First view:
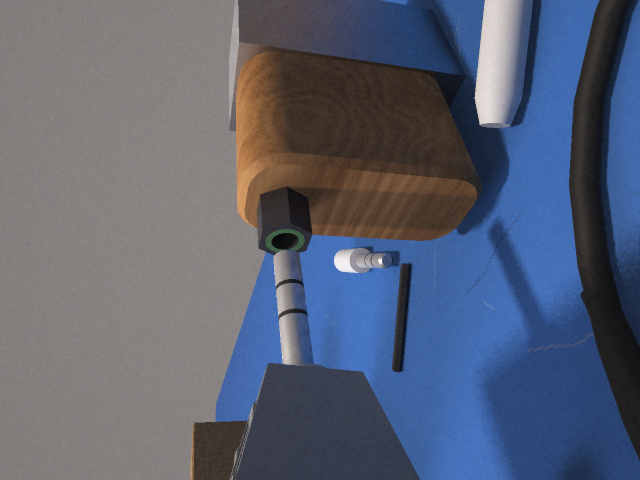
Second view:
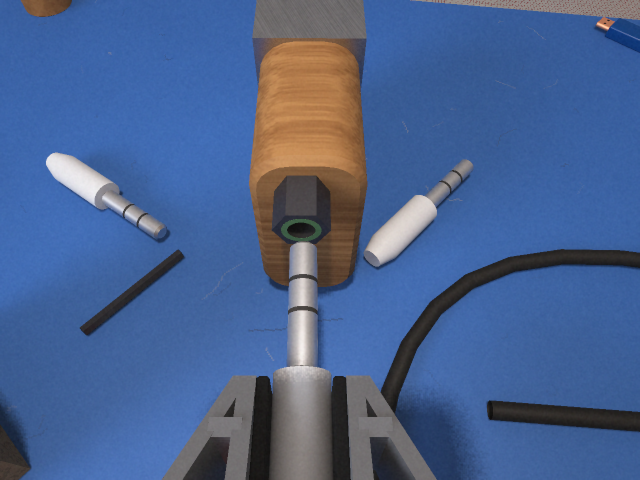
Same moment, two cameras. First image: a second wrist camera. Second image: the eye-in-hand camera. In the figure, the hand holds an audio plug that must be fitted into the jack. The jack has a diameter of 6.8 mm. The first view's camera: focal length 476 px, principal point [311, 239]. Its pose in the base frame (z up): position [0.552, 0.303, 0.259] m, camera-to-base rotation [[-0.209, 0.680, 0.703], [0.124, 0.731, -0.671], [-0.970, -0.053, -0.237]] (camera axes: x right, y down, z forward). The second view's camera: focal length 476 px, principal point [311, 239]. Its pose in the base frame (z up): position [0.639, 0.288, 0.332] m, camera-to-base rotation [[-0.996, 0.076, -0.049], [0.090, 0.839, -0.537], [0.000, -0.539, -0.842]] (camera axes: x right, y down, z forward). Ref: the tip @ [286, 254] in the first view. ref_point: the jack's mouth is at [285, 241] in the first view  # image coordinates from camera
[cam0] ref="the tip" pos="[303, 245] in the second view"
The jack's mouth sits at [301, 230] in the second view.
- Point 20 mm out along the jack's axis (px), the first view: [291, 313]
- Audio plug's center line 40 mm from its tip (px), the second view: [301, 427]
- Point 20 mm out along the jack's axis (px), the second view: [299, 307]
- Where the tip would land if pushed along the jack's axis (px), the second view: [303, 230]
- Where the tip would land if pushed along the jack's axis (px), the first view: [285, 239]
